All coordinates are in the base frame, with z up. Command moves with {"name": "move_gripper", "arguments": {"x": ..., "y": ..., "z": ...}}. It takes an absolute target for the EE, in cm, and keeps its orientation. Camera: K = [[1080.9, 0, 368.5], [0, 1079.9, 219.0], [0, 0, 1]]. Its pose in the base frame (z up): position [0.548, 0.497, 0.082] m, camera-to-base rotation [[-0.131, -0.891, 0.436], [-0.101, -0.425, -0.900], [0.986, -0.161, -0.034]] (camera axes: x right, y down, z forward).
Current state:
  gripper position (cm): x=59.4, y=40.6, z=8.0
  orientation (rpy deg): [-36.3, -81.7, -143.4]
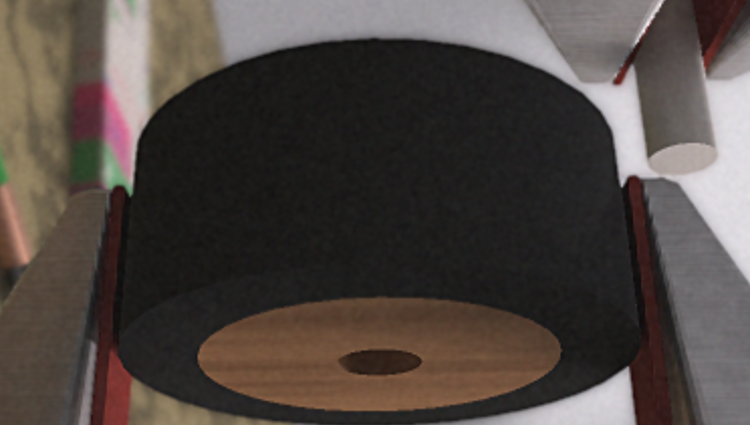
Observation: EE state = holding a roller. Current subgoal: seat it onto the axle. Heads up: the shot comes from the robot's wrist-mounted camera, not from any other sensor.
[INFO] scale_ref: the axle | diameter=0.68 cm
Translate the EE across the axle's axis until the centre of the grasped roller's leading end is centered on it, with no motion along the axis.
{"name": "move_gripper", "arguments": {"x": 59.1, "y": 40.4, "z": 10.9}}
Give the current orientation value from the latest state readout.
[-36.3, -81.7, -143.4]
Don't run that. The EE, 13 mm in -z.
{"name": "move_gripper", "arguments": {"x": 59.4, "y": 40.6, "z": 6.7}}
